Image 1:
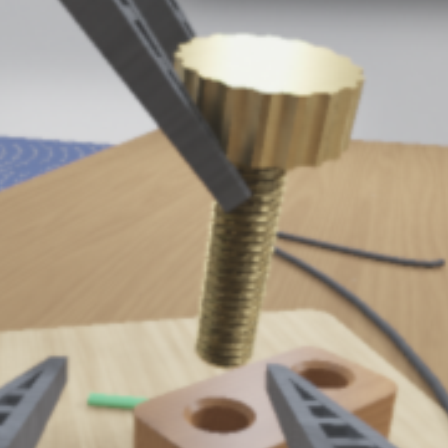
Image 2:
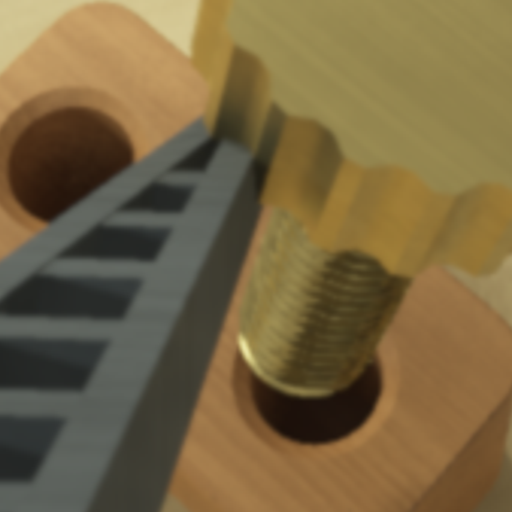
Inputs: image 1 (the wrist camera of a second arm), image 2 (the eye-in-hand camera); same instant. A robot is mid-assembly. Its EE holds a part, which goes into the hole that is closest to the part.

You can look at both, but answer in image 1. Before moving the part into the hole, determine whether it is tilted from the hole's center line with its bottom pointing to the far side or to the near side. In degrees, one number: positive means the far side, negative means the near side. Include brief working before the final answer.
If it were straight, the part would be seen about 65° from end-on
It's seen about 52° from end-on
Its rear end leans 65 - 52 = 13° to the near side, so its bottom points to the far side
Answer: +13
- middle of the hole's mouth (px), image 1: (219, 414)
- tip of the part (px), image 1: (223, 352)
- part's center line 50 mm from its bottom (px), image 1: (251, 177)
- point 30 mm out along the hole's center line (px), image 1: (225, 314)
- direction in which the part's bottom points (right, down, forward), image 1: [-0.08, 0.78, 0.62]
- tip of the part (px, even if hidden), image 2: (306, 331)
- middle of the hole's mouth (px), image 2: (315, 374)
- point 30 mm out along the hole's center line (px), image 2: (300, 303)
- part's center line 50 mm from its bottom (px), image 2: (397, 123)
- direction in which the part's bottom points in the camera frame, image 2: [-0.24, 0.49, 0.84]
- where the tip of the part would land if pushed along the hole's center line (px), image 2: (315, 374)
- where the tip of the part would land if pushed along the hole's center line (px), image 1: (219, 414)
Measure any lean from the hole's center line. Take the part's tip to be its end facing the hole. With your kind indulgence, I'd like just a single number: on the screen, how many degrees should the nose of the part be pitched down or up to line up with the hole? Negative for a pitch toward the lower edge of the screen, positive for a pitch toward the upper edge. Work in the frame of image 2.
+6°
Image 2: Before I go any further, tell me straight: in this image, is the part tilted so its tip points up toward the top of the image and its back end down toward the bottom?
No
